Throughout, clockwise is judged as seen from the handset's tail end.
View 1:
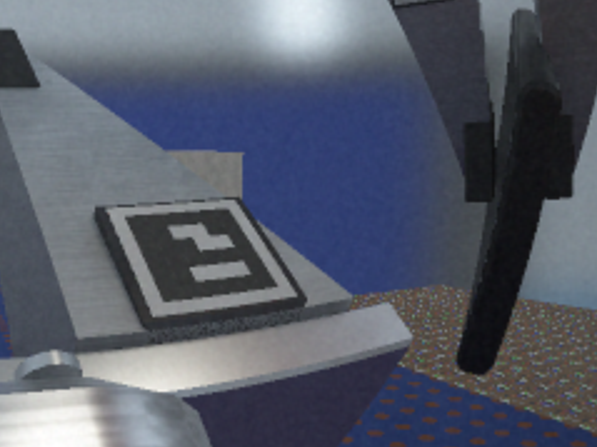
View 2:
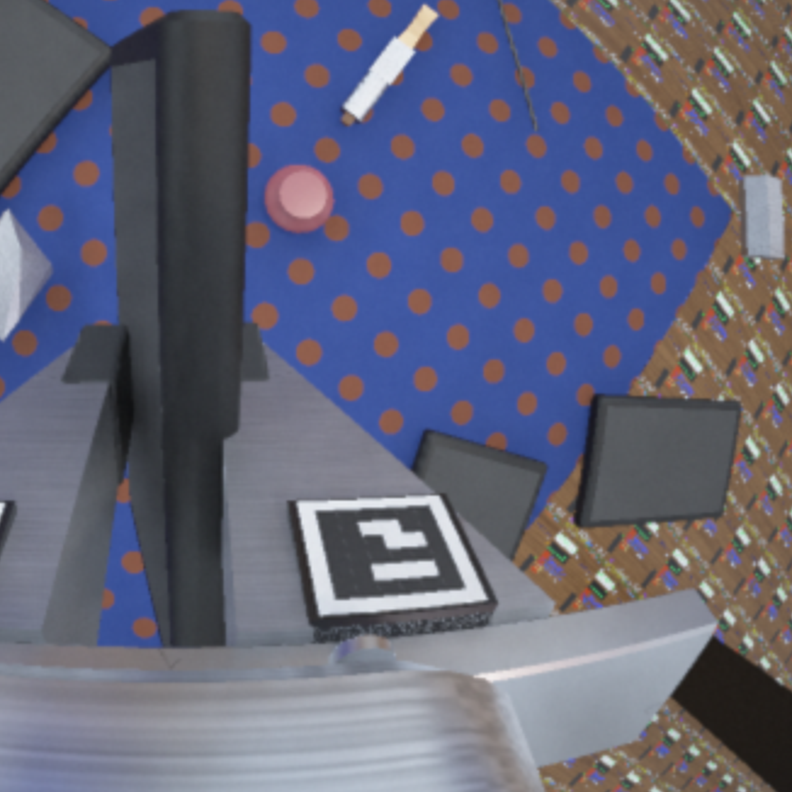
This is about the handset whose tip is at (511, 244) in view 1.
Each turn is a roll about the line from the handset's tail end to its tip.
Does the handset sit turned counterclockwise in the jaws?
Yes
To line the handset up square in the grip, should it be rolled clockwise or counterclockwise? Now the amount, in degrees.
12° clockwise
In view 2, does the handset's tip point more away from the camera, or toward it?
Away
